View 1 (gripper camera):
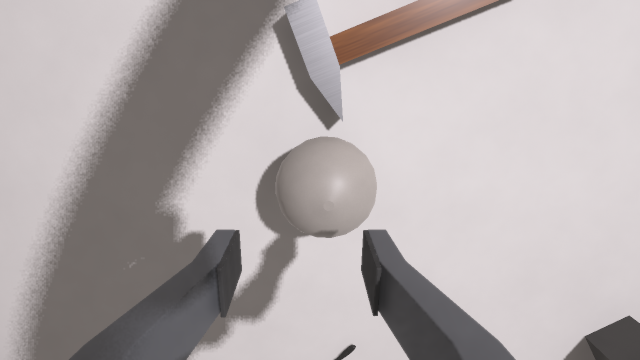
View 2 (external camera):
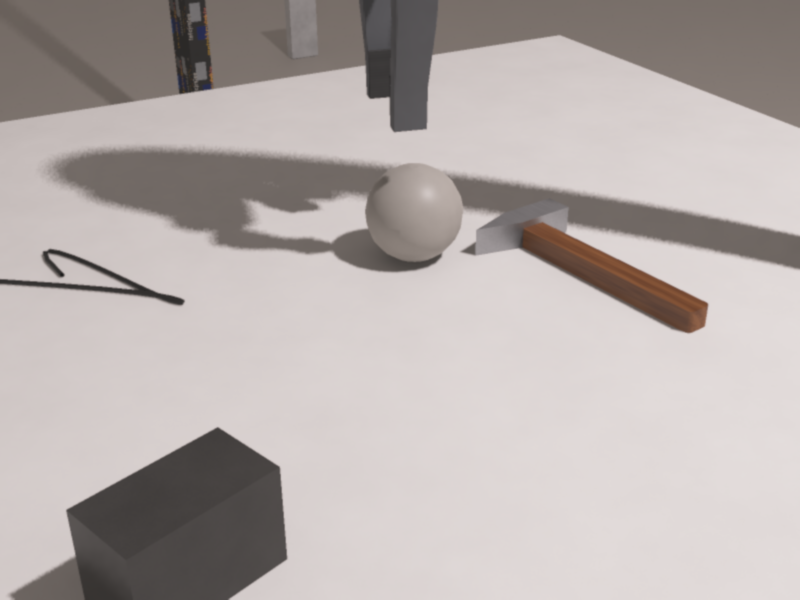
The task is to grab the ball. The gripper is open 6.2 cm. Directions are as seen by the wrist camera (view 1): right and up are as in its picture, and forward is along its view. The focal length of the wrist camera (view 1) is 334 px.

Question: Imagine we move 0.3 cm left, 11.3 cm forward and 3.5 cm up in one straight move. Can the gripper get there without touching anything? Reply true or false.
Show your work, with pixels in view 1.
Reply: Path of the gripper's tip: (301, 250) to (305, 181)
Height above the table: 10.9 cm to -0.9 cm
After 4.2 cm, a finger hits the ball at (353, 201).
Answer: false
